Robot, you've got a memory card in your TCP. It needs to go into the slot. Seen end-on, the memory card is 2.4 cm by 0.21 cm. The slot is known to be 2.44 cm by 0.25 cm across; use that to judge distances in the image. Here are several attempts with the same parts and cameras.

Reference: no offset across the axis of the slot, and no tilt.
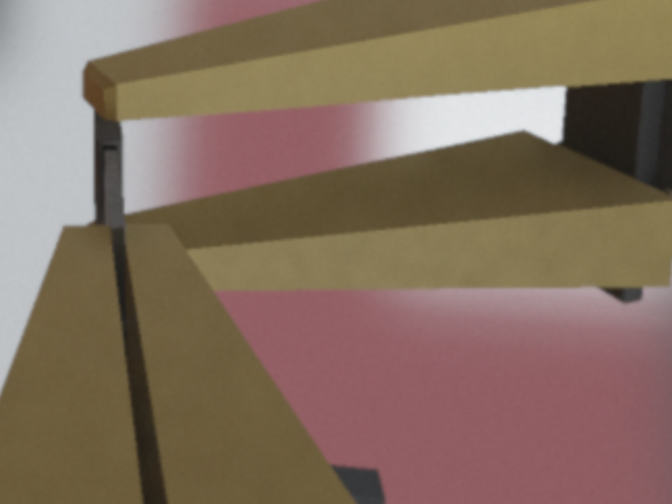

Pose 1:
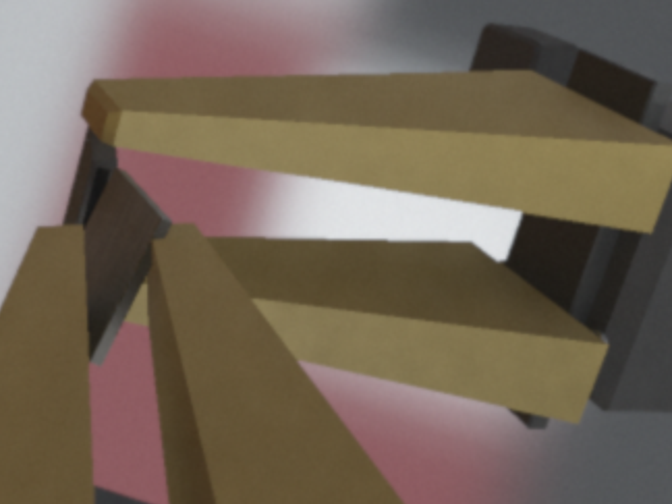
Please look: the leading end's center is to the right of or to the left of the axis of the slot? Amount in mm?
0.5 mm right

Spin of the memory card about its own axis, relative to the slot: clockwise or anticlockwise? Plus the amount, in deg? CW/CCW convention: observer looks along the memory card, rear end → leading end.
14 degrees clockwise

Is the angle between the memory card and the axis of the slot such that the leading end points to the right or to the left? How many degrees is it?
10 degrees left

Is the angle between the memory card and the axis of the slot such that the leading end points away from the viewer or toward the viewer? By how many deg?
7 degrees away
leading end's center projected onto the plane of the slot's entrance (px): [90, 220]

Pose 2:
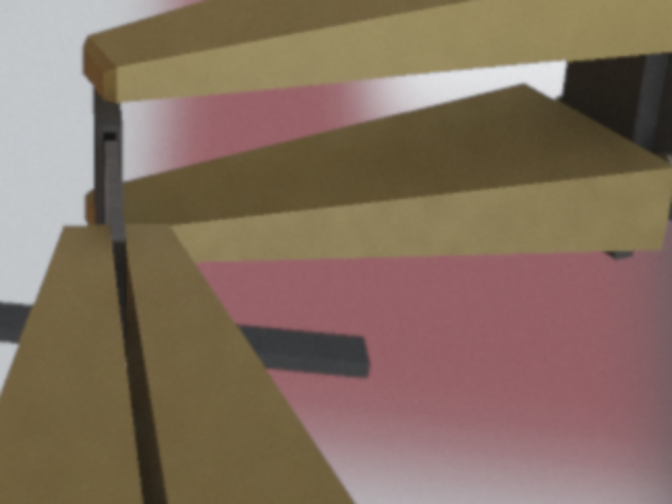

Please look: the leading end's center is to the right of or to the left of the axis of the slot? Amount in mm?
0.0 mm

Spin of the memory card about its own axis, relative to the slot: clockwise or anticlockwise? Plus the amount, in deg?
0 degrees

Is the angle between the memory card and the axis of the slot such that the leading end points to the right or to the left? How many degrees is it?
0 degrees

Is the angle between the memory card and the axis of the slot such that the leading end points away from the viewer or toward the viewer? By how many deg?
0 degrees
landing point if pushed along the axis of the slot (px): [109, 193]

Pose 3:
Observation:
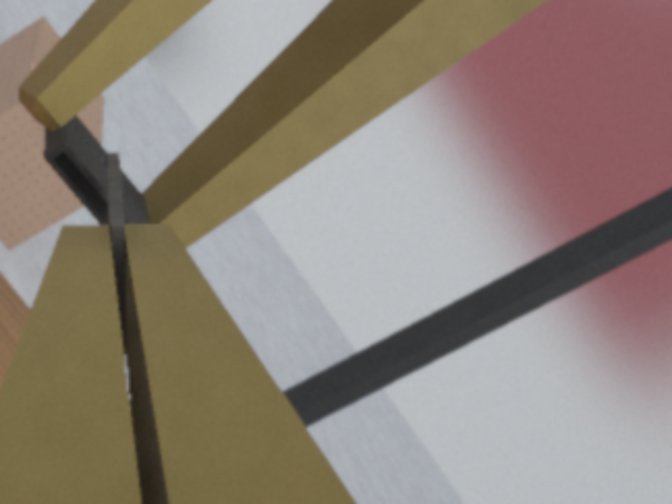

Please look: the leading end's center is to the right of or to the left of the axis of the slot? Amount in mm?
2.1 mm right

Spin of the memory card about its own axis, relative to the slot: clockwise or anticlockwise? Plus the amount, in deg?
37 degrees clockwise

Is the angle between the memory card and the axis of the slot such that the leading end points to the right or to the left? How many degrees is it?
1 degree right

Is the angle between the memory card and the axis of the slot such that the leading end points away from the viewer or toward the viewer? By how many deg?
2 degrees away
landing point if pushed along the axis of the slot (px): [112, 210]

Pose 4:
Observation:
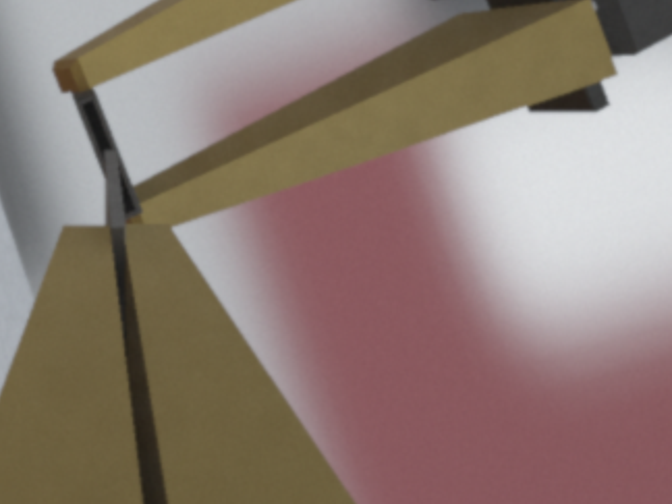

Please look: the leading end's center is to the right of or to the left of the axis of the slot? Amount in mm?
2.0 mm left

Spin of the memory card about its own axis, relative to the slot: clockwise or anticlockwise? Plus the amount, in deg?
20 degrees clockwise

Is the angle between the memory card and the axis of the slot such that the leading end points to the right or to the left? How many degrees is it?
2 degrees right

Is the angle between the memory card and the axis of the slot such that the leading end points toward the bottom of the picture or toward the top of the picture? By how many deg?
11 degrees up
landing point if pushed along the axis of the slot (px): [99, 181]

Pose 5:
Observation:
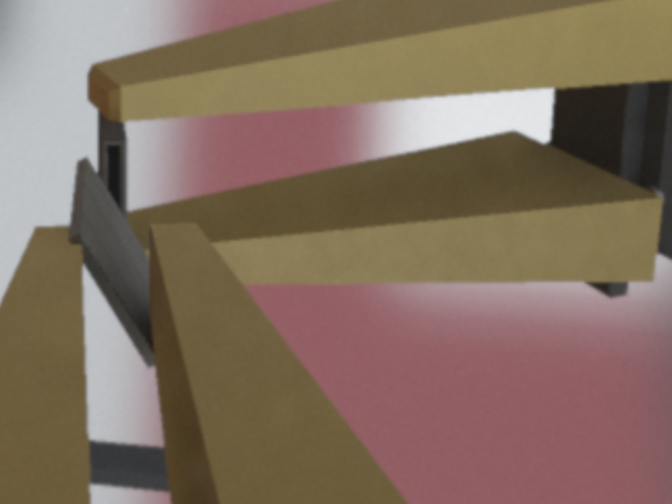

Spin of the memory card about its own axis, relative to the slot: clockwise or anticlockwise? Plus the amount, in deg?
29 degrees anticlockwise

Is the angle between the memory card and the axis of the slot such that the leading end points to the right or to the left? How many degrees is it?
3 degrees right
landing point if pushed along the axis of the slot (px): [113, 191]

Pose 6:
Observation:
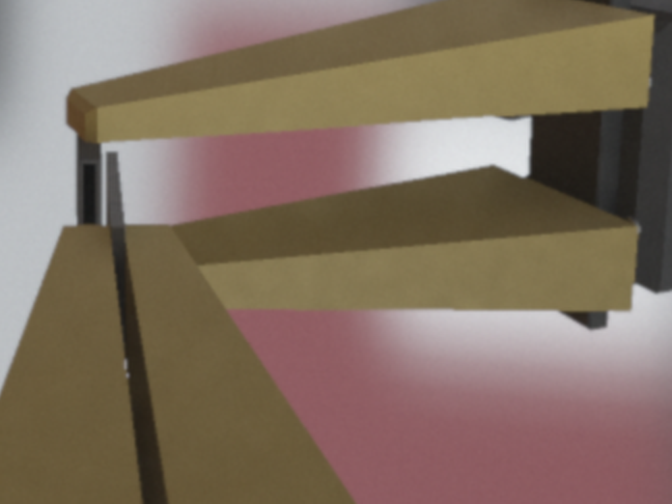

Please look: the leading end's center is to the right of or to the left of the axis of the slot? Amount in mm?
4.2 mm right

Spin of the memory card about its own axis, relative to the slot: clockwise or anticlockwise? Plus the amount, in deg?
0 degrees

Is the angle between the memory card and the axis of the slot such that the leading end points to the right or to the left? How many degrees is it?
1 degree right

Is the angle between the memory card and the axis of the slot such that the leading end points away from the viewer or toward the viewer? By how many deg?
3 degrees toward
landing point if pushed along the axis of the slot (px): [109, 194]

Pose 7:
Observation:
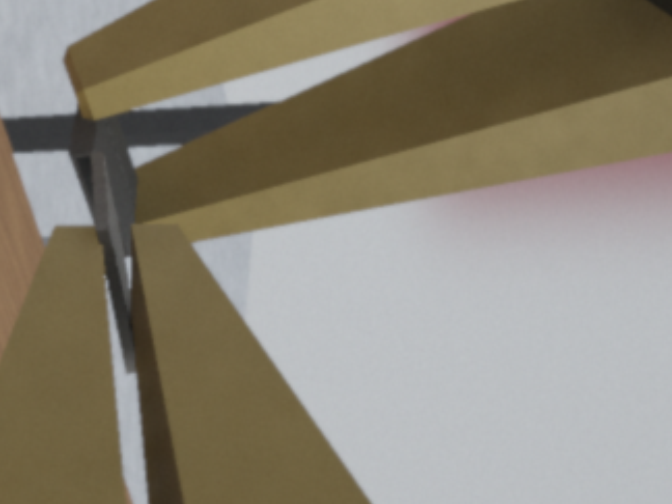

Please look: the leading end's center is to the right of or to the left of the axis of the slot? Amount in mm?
1.8 mm right

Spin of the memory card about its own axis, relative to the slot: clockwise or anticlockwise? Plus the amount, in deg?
4 degrees clockwise

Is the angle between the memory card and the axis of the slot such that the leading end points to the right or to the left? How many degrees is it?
5 degrees left

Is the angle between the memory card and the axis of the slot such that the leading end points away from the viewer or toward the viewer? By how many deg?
19 degrees away
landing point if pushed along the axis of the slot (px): [113, 182]
